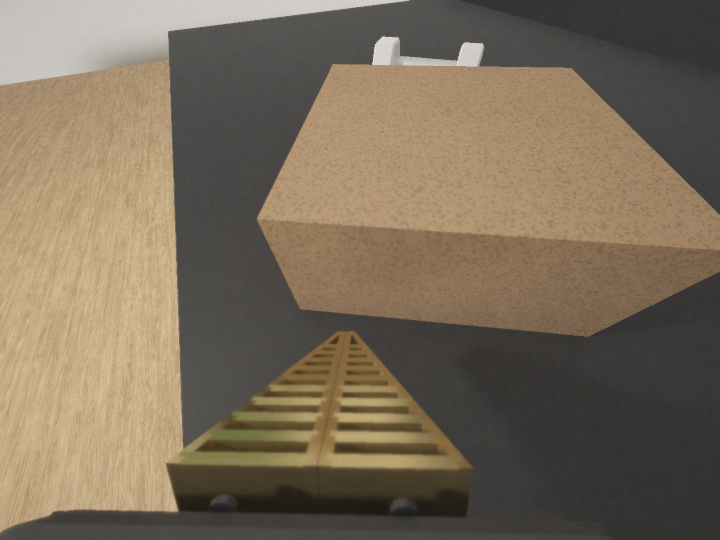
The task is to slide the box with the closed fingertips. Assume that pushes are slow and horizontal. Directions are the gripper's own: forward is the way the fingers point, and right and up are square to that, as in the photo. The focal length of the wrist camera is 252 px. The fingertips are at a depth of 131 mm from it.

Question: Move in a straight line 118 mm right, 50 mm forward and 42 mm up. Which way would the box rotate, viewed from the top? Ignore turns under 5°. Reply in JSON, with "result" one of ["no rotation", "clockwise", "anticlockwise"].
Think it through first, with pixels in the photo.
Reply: The push goes from (346, 343) to (529, 246).
In the photo, it goes mostly right.
The center of mass is at (443, 181). Projected to the push's height, it's at (444, 176).
The push's line passes below the center of mass.
Pushing right, below the center of mass, turns it counterclockwise.
Answer: {"result": "anticlockwise"}
